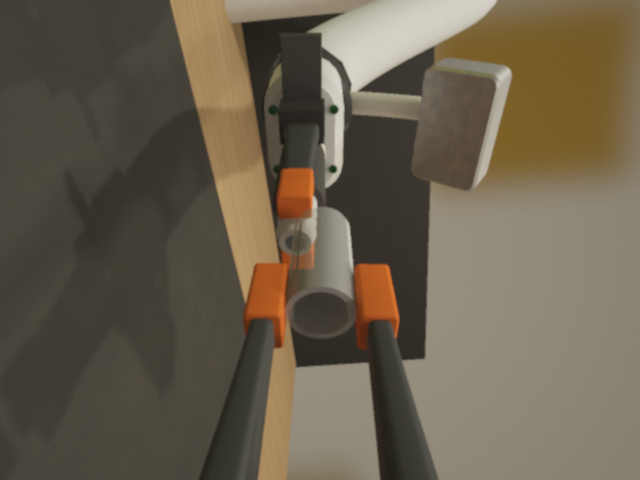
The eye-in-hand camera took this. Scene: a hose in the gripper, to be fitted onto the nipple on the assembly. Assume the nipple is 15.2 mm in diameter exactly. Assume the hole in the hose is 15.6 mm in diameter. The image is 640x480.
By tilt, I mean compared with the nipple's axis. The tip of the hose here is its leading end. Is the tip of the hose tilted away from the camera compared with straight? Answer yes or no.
yes
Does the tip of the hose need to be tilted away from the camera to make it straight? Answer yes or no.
no
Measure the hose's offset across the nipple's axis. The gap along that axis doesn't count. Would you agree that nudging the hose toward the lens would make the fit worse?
Yes
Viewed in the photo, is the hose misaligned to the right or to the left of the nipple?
Right
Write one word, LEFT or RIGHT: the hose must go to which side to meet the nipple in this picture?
LEFT
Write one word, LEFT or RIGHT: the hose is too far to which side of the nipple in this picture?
RIGHT
